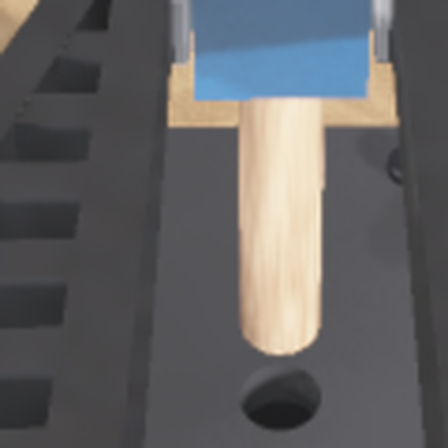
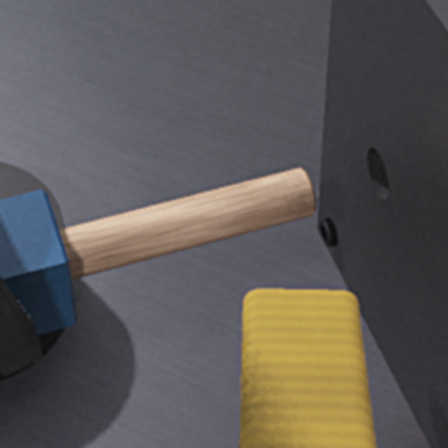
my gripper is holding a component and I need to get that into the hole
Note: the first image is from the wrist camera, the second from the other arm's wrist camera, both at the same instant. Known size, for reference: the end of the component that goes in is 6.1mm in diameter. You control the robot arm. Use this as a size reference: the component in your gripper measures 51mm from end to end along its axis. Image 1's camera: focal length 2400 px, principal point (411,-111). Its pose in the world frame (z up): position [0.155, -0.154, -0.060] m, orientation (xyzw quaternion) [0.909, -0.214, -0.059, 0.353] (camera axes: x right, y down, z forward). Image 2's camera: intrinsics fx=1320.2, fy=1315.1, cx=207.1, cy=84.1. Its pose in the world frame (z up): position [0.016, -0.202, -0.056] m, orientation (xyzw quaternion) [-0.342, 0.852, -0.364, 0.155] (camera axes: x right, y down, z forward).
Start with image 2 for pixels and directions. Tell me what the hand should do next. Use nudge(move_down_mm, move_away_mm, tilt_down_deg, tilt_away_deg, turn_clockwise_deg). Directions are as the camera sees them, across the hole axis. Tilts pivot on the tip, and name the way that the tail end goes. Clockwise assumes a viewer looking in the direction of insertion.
nudge(0.0, 0.0, 0, 0, 0)
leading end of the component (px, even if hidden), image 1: (280,325)
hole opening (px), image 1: (280,397)
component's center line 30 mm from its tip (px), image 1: (281,57)
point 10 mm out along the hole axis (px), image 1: (280,320)
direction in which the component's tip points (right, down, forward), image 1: [-0.04, 0.75, 0.66]
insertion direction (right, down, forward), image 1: [-0.03, 0.75, 0.67]
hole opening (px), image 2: (377,173)
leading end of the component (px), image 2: (308,191)
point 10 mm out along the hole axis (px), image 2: (303,192)
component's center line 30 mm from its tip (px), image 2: (74,252)
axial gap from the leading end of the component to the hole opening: 9 mm
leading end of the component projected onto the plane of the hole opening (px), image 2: (377,173)
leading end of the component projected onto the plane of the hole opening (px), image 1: (280,397)
